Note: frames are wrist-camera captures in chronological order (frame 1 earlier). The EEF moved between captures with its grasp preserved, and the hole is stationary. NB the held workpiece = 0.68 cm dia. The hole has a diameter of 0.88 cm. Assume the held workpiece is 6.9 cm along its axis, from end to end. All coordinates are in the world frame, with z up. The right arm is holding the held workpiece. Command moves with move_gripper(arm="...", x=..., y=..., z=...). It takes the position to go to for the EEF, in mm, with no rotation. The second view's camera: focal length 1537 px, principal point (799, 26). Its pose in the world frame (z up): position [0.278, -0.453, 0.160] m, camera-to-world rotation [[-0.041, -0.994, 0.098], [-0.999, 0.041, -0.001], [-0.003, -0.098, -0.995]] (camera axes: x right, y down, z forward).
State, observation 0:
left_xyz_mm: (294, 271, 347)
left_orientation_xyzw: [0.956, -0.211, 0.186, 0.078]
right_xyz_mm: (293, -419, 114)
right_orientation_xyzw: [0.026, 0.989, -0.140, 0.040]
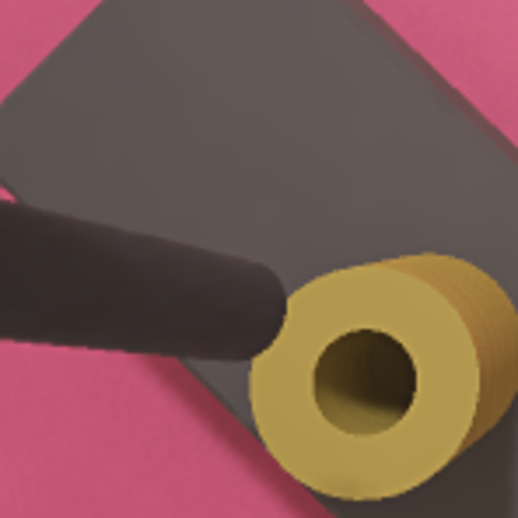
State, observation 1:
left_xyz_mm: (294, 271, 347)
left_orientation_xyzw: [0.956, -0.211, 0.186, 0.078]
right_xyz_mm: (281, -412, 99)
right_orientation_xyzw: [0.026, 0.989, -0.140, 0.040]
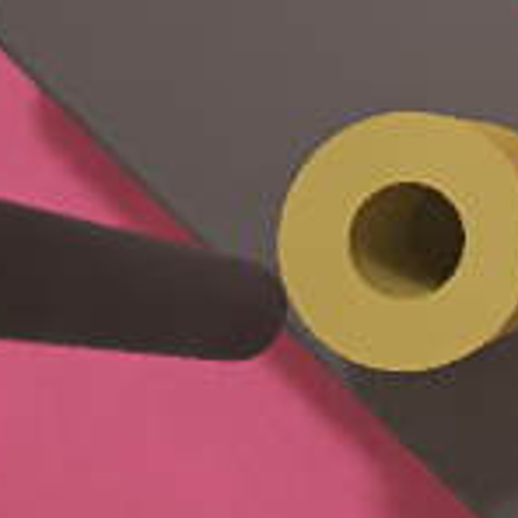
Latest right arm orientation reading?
[0.026, 0.989, -0.140, 0.040]
